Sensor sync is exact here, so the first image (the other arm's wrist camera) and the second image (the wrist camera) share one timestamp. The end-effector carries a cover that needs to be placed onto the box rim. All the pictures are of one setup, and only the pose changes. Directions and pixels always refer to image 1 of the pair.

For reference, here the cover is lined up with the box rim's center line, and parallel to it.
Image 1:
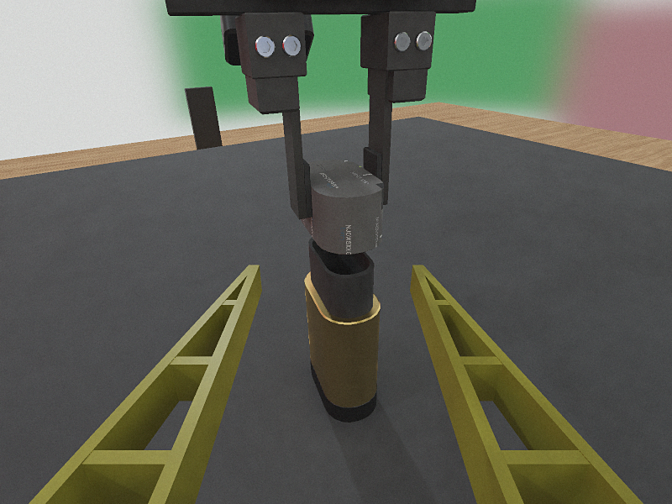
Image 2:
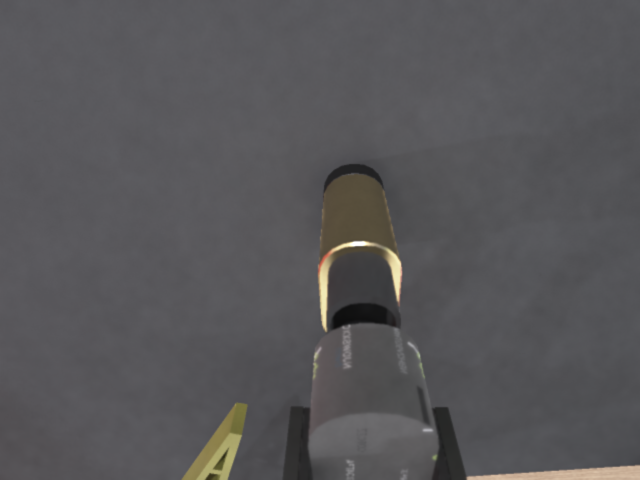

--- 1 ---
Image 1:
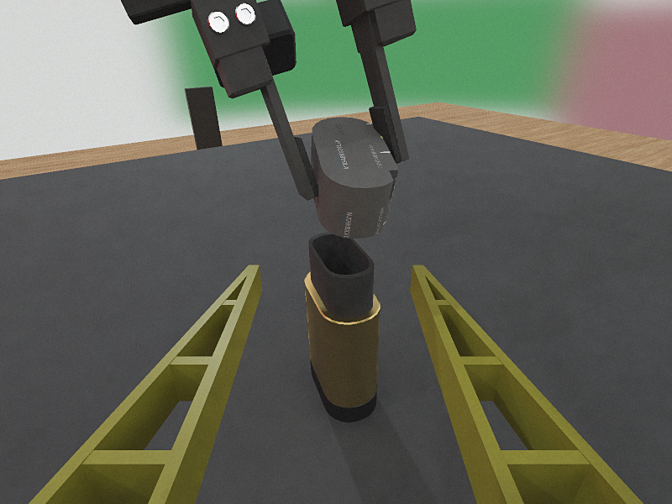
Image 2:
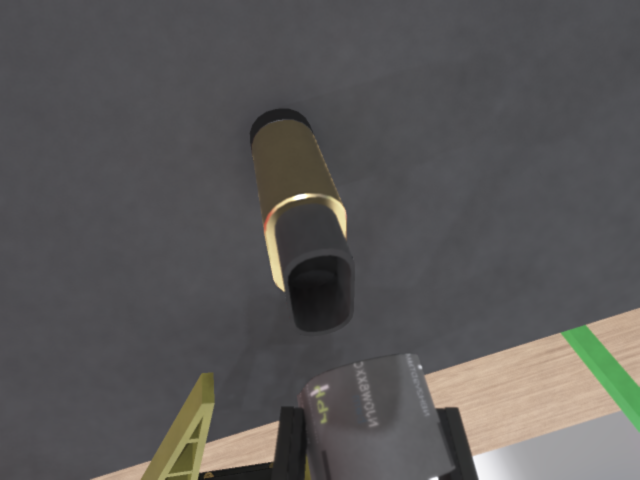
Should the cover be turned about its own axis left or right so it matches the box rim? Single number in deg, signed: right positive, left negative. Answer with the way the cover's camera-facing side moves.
9
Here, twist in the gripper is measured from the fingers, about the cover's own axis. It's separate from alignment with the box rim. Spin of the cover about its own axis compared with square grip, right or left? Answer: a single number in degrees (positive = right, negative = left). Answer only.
-15
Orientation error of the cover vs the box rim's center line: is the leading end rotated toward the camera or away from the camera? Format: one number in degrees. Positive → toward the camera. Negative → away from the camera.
-16
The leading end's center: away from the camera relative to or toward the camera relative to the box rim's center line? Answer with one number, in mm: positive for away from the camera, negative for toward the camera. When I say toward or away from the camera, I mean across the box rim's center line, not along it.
-1.4
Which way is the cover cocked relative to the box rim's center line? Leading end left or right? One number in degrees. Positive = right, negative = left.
-6

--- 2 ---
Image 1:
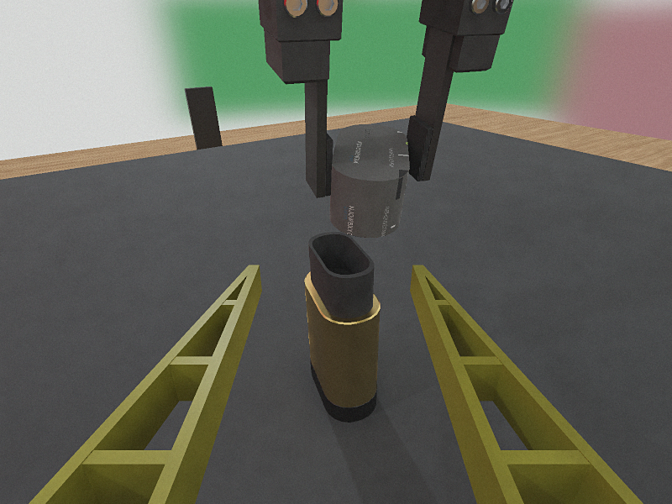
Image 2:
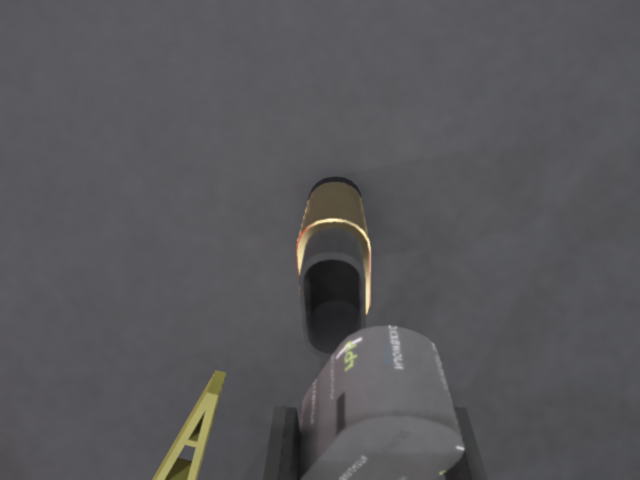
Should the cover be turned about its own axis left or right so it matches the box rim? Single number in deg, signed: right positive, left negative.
26
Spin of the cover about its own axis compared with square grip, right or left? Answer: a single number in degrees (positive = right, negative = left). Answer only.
-26
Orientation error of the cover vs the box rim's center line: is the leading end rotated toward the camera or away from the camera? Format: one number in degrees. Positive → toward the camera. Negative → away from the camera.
-10
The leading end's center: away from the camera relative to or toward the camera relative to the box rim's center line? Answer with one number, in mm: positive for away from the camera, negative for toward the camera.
-3.2
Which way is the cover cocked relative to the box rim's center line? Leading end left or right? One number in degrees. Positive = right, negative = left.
-4

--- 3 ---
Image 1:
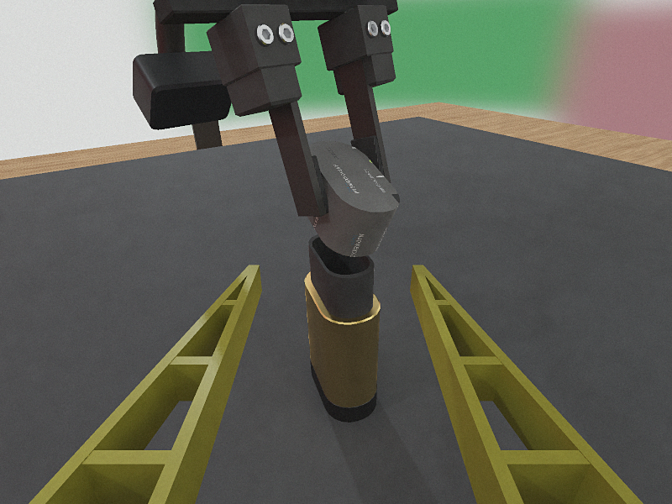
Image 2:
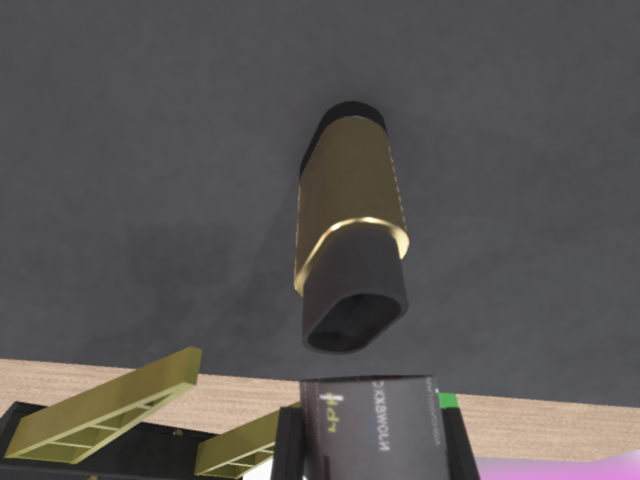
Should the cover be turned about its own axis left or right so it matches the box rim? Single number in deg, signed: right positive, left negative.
-8
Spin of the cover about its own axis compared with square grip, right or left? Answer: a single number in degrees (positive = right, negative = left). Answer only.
-19
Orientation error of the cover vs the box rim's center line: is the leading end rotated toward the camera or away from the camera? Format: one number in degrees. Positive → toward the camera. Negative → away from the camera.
-14
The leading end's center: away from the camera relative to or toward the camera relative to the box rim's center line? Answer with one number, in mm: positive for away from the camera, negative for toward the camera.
2.5
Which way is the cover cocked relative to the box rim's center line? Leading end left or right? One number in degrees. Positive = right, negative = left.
-17

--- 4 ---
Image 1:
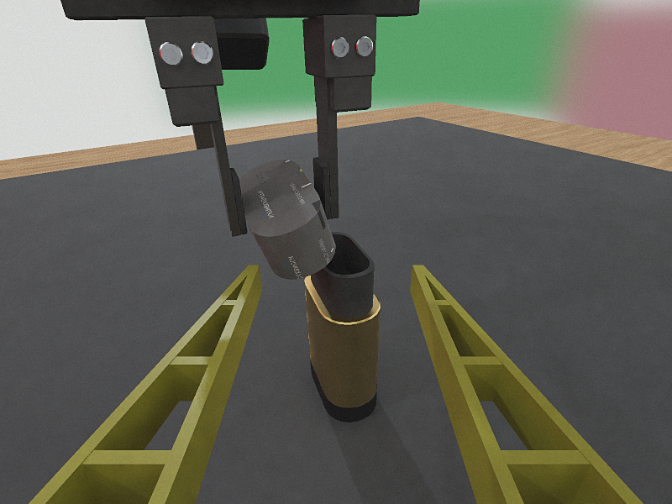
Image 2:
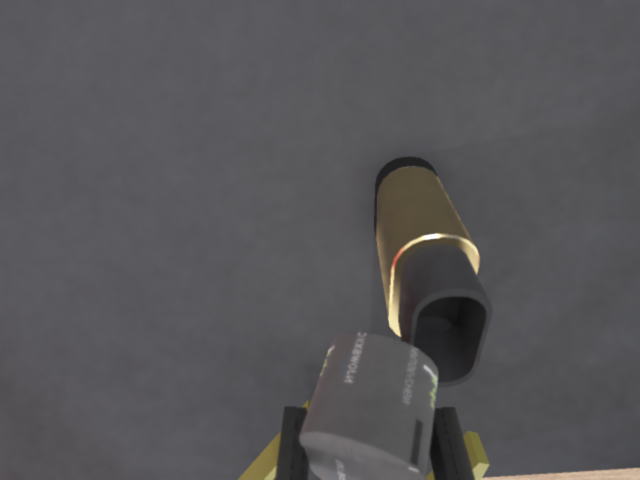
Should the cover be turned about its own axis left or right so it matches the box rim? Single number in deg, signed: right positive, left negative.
0
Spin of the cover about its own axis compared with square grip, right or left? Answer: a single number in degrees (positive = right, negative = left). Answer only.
2
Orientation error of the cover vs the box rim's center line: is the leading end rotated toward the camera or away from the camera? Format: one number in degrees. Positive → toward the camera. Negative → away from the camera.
-16
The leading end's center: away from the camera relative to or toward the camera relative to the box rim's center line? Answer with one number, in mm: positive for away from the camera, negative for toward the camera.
-6.4
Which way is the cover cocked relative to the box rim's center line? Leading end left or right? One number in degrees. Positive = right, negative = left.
13

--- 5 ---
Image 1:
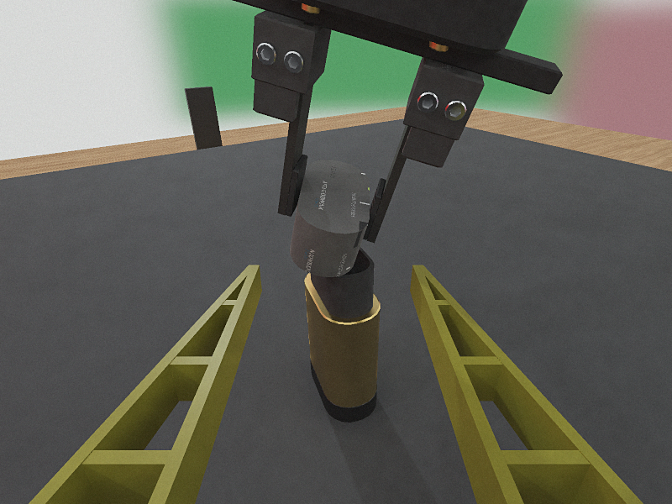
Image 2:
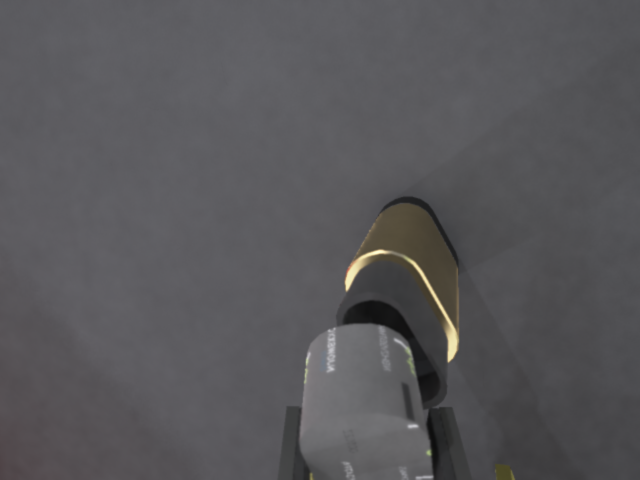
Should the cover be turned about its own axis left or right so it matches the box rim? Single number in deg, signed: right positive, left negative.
23
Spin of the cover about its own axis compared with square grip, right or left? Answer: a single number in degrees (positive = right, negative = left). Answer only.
9
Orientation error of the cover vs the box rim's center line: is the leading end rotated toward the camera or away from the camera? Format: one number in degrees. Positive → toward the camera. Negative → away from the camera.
-15
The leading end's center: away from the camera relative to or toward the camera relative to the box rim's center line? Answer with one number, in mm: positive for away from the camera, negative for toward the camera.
-2.3
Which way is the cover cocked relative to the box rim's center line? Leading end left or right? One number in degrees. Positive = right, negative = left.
-13
